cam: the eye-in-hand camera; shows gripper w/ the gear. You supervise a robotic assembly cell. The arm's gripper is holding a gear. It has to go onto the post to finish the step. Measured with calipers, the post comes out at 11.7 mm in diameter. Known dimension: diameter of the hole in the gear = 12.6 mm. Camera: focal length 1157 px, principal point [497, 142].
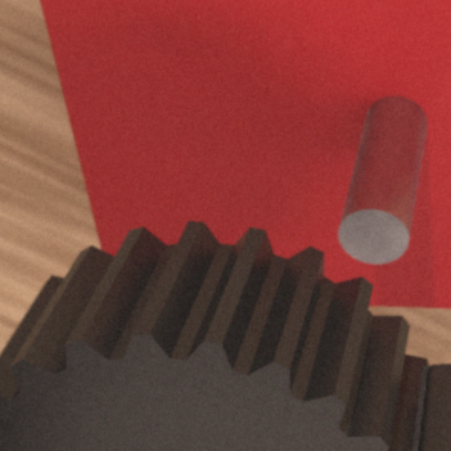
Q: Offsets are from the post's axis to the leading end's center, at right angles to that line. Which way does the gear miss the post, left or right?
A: left
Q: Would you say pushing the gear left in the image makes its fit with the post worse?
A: Yes
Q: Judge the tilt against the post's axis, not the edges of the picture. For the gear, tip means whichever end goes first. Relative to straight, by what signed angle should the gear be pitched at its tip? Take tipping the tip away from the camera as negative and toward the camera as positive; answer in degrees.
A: +5°
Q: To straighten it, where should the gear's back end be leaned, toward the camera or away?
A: It should be leaned away from the camera.
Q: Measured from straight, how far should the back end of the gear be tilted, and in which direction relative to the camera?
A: 5°, away from the camera
